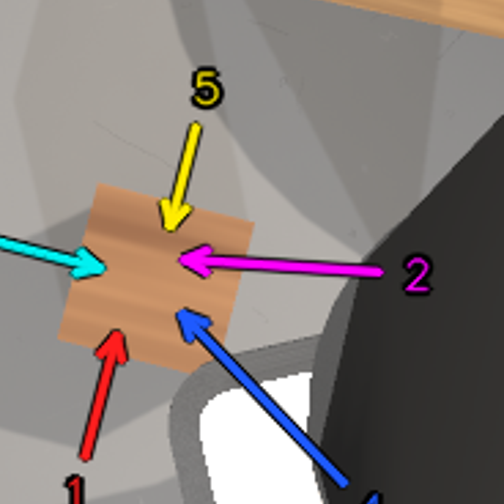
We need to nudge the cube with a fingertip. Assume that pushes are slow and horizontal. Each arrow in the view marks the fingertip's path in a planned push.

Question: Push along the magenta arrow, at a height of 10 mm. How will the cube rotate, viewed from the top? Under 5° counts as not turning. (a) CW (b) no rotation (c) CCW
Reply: c
